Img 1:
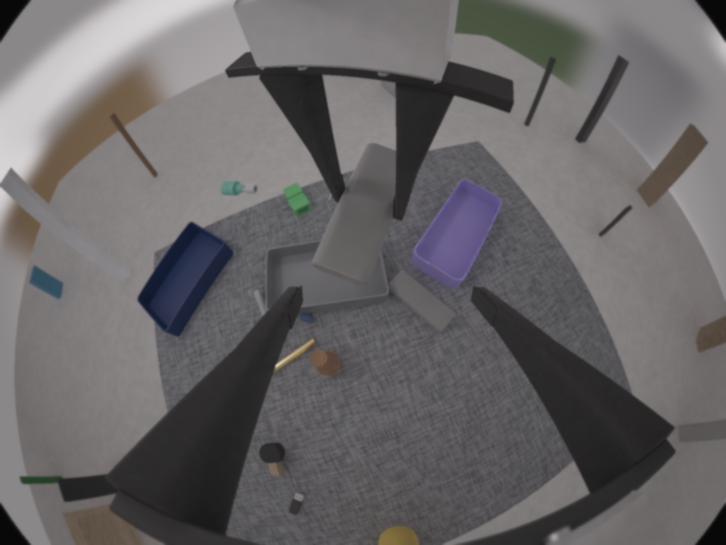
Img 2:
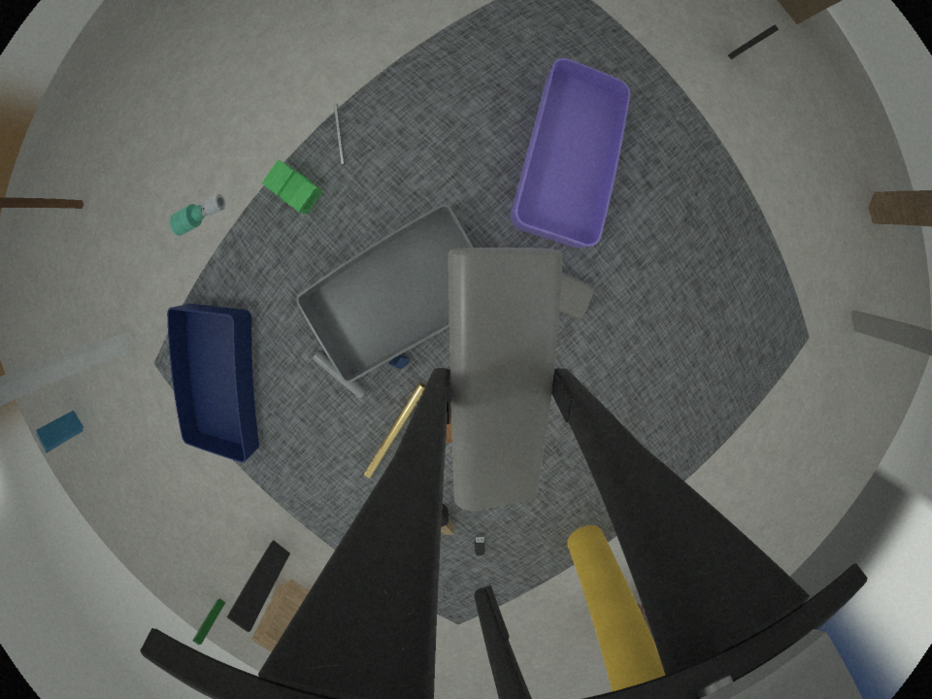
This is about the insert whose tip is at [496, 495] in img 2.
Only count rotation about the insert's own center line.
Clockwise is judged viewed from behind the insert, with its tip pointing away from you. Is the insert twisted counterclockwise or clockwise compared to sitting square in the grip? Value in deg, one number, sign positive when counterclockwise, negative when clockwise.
12

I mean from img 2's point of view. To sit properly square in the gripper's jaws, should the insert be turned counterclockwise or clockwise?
clockwise

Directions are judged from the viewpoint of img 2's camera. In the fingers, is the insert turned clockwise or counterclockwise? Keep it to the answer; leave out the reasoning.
counterclockwise

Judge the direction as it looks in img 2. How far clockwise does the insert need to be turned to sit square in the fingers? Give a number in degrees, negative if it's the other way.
12
